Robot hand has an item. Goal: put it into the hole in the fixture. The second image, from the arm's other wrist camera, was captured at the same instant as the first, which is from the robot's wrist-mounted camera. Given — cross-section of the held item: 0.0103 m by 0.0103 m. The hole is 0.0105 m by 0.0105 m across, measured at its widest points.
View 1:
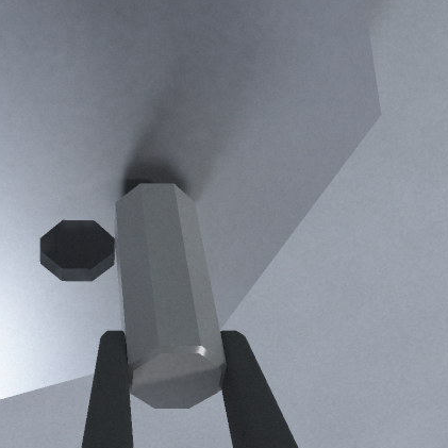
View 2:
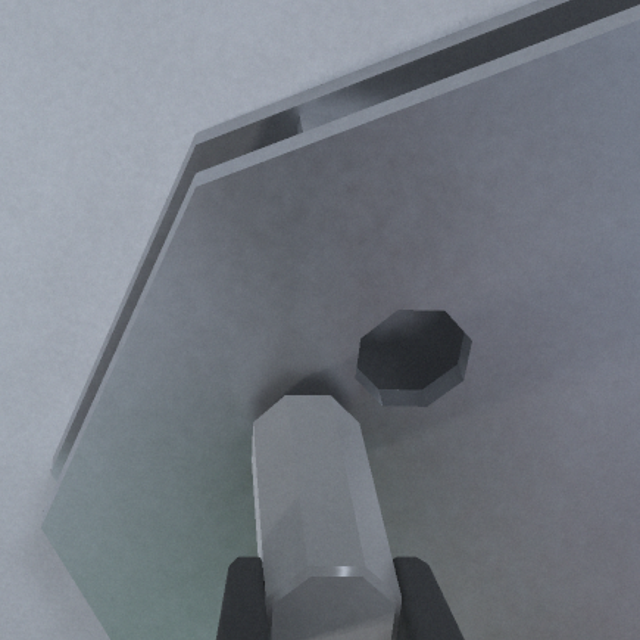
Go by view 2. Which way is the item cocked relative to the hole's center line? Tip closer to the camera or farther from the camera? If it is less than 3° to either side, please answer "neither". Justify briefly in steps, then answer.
If it were straight, the item would be seen about 36° from end-on
It's seen about 30° from end-on
Its rear end leans 36 - 30 = 6° closer to the camera, so its tip points farther from the camera
=> farther
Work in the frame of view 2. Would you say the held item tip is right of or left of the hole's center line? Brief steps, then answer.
Tip at x=304, y=439, hole at x=412, y=359
Gap along the axis ≈ 2.0 mm
Pushed straight in, it lands at x=302, y=427
Its miss has a component of 121.8 px left
Scale that way ≈ 10.4 px/mm
Offset = 121.8 / 10.4 = 11.7 mm
=> left
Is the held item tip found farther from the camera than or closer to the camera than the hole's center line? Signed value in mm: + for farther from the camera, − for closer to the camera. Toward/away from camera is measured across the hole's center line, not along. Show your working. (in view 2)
View 2: tip at x=304, y=439, hole at x=412, y=359
View 1: tip at x=153, y=212, hole at x=77, y=251
Let g be the gap along the axis, d the offset away from view 2's camera, and s the offset to the right in view 2
s ≈ -11.7 mm
In view 2 it looks 4.1 mm out along the axis: 0.54 g + 0.84 d + 0.09 s = 4.1
In view 1 it looks -5.1 mm out along the axis: 0.58 g - 0.78 d + 0.22 s = -5.1
Solving: g = 2.1 mm, d = 4.8 mm
=> +4.8
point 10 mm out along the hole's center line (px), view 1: x=77, y=296
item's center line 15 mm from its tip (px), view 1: x=164, y=292
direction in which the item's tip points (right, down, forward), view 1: [-0.01, -0.71, 0.71]
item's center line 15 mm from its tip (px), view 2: x=317, y=525
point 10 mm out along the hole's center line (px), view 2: x=430, y=418
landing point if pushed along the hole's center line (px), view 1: x=152, y=204
